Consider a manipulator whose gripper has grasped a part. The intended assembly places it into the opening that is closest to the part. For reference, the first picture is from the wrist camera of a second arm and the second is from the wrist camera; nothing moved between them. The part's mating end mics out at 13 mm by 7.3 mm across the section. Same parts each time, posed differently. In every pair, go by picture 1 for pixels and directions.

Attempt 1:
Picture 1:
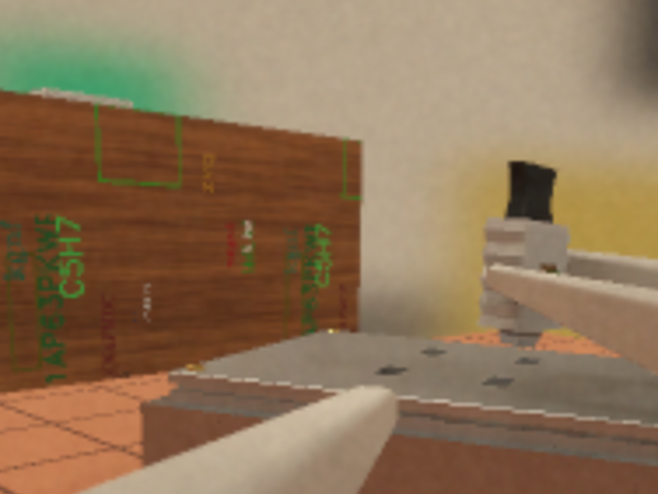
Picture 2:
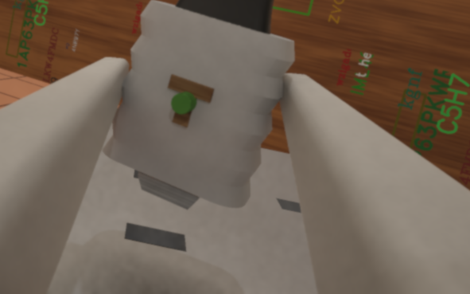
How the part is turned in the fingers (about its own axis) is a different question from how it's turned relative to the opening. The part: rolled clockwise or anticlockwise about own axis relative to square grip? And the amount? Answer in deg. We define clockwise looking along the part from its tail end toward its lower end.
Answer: clockwise, 15°

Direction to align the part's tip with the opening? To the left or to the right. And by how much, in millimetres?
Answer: left, 5.8 mm

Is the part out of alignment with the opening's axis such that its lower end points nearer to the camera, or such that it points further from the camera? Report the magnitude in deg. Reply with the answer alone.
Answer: nearer, 4°

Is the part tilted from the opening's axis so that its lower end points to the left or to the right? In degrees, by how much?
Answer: left, 1°

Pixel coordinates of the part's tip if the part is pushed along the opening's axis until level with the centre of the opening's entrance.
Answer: (517, 383)

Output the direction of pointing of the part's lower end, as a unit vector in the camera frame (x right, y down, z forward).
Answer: [-0.07, 0.99, 0.13]

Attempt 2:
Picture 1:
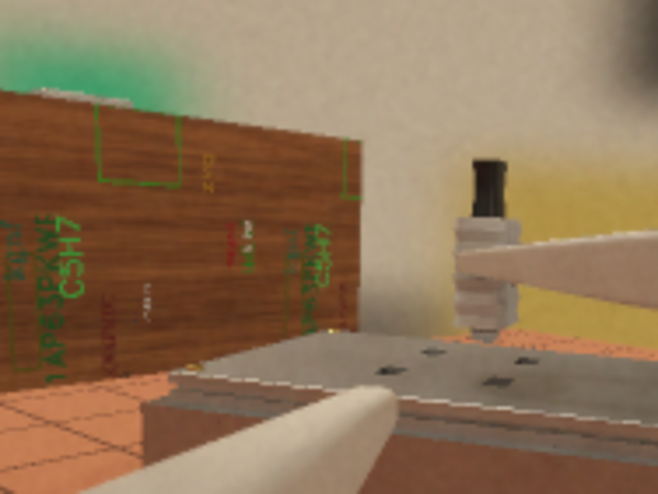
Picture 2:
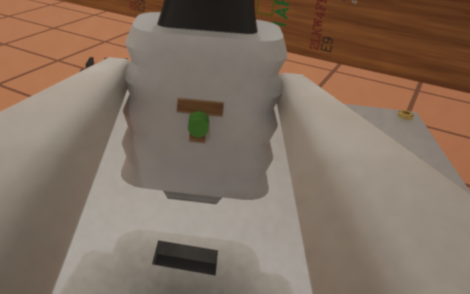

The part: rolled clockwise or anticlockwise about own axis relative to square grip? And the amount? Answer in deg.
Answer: 0°

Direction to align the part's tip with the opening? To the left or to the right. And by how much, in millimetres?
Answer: right, 4.5 mm

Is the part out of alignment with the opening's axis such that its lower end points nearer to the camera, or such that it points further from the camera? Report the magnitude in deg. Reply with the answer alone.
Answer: 0°

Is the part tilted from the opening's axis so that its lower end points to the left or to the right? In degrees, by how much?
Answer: right, 2°

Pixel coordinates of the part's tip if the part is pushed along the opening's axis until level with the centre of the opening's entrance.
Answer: (484, 380)

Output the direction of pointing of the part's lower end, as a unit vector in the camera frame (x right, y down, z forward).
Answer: [-0.03, 0.98, 0.20]

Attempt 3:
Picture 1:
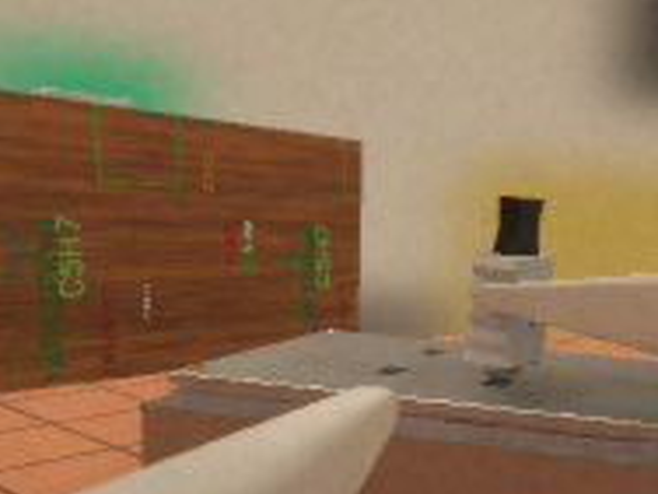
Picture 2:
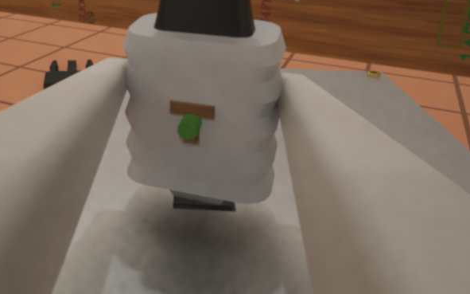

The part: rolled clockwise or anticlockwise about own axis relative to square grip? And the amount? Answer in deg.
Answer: clockwise, 11°

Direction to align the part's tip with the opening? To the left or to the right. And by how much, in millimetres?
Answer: left, 1.0 mm

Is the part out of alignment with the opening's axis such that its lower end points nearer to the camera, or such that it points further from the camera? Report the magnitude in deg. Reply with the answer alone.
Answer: further, 2°

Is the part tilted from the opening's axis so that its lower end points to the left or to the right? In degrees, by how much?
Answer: left, 3°

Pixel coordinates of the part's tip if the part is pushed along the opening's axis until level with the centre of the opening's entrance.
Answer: (501, 382)

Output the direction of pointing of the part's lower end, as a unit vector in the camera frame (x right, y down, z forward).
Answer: [-0.11, 0.97, 0.24]

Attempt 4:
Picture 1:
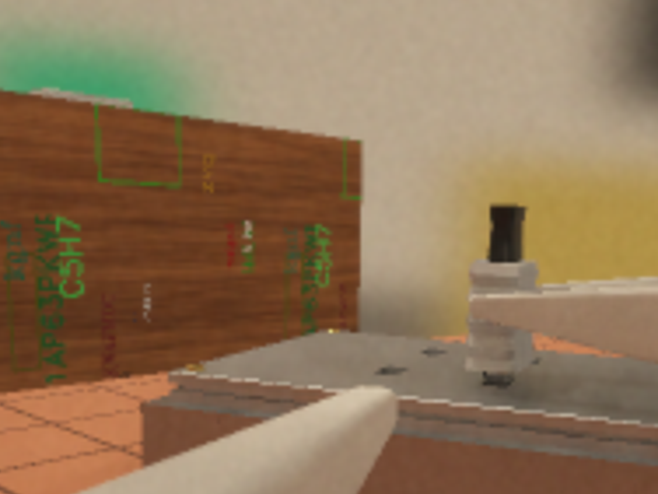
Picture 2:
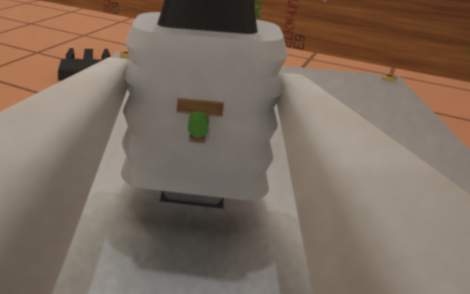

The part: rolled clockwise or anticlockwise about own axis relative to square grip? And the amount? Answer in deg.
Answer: 0°

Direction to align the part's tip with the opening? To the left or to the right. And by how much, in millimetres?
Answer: 0.0 mm

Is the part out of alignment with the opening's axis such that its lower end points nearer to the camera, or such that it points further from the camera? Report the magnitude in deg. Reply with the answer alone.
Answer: 0°

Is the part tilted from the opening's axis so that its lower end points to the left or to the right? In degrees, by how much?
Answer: 0°

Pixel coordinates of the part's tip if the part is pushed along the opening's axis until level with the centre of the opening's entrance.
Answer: (498, 381)

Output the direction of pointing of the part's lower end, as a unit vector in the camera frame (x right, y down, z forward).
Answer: [-0.05, 0.98, 0.20]

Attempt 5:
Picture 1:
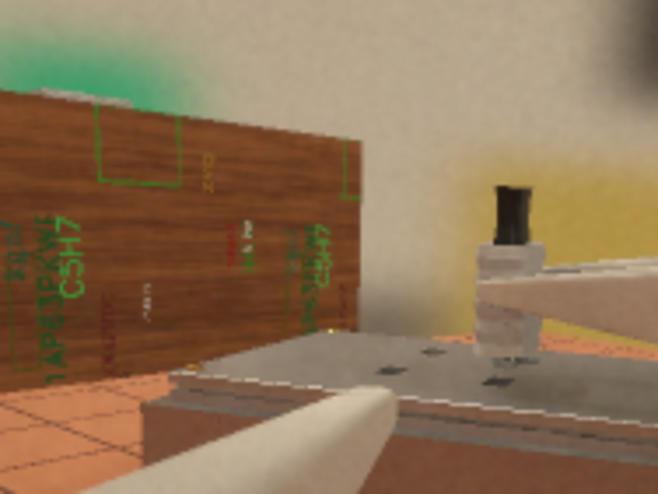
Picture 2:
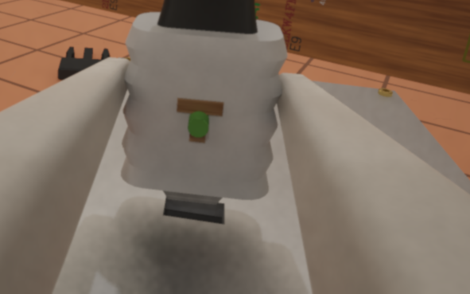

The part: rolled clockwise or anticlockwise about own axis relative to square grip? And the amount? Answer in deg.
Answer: 0°

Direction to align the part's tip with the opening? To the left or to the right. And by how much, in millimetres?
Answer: left, 2.5 mm

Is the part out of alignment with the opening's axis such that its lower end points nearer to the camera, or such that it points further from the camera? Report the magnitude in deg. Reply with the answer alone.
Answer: further, 2°

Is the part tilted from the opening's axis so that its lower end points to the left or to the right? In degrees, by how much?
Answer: right, 1°

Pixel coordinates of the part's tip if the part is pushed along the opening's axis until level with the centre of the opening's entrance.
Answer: (506, 383)

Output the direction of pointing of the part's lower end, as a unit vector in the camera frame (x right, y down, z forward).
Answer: [-0.04, 0.97, 0.23]
